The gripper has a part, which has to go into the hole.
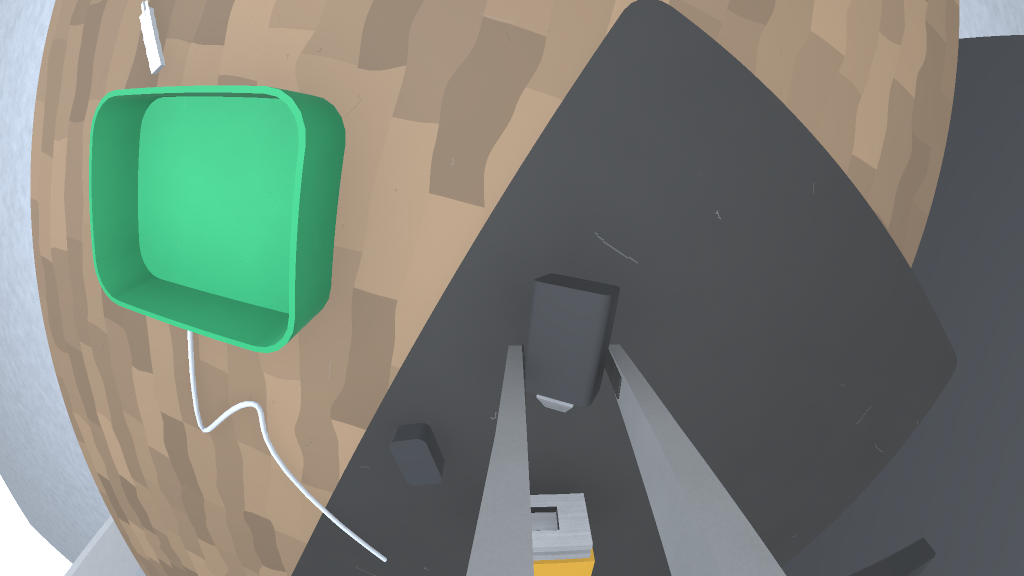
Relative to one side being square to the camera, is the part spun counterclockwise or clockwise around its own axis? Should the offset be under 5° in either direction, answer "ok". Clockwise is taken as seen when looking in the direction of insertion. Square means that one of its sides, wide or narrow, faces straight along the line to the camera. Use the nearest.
clockwise

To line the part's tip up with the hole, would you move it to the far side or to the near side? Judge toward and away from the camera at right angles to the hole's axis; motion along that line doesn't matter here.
far side

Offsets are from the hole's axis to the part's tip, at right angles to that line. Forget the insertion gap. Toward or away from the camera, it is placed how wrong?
Too much toward the camera

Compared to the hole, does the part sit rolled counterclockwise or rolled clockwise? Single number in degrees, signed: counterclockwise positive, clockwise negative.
-25

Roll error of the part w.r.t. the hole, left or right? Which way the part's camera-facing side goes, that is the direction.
left

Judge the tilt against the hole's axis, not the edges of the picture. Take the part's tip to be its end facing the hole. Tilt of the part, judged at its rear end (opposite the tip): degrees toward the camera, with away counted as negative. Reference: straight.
-8°

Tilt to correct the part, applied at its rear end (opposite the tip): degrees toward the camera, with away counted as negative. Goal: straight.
8°

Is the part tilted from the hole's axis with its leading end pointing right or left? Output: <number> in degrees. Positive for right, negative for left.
-6

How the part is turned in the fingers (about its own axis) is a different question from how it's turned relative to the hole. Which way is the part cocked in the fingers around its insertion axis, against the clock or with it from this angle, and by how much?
With the clock, 24°

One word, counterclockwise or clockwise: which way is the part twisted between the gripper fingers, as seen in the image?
clockwise
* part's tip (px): (558, 405)
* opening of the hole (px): (542, 518)
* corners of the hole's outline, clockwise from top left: (526, 507), (556, 506), (559, 529), (527, 530)
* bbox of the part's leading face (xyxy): [545, 398, 570, 412]
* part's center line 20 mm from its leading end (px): (566, 356)
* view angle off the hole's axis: 39°
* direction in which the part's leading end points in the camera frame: [-0.12, 0.97, 0.21]
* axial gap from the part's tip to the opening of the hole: 69.8 mm
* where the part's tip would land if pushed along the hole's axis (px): (548, 521)
